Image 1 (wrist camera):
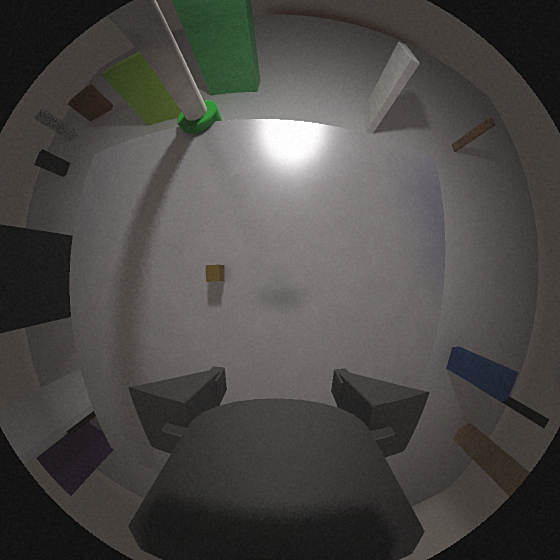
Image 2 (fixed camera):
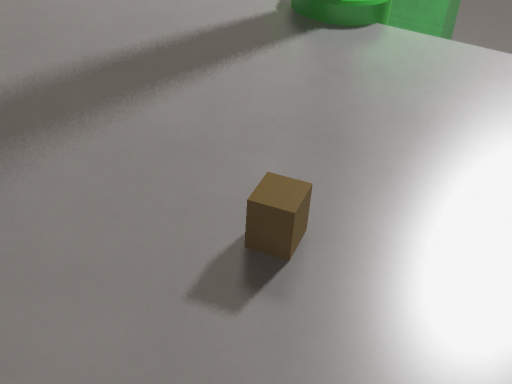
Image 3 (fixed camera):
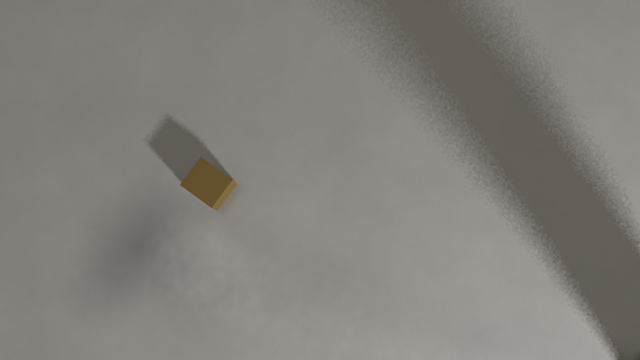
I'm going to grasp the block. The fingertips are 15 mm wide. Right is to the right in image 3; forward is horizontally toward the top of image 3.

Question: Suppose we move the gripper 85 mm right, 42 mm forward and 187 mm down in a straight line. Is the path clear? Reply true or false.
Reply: true
